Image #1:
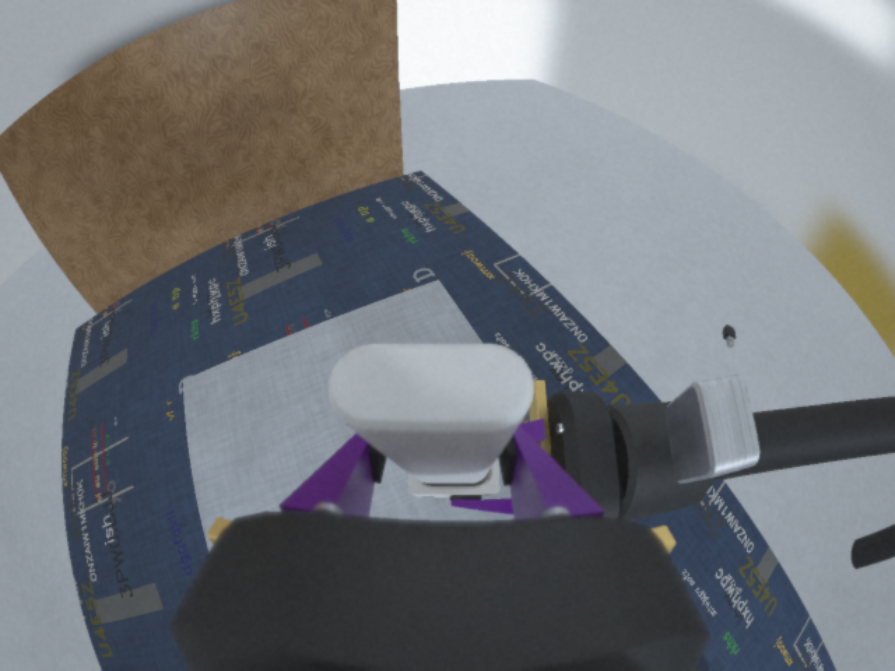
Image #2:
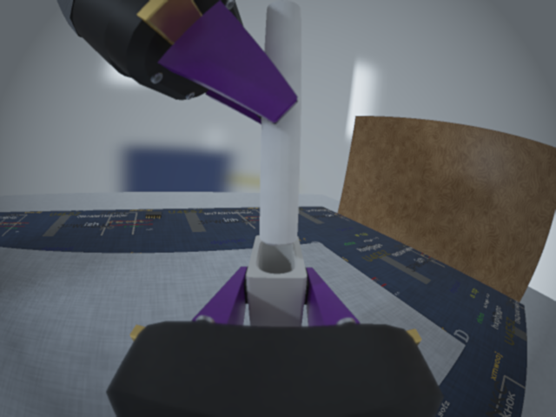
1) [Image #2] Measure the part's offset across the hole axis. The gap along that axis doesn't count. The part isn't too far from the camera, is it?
Yes, it is.
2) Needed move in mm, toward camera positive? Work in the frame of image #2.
2.3 mm
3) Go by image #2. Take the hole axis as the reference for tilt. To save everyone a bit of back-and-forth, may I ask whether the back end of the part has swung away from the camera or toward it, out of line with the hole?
Away
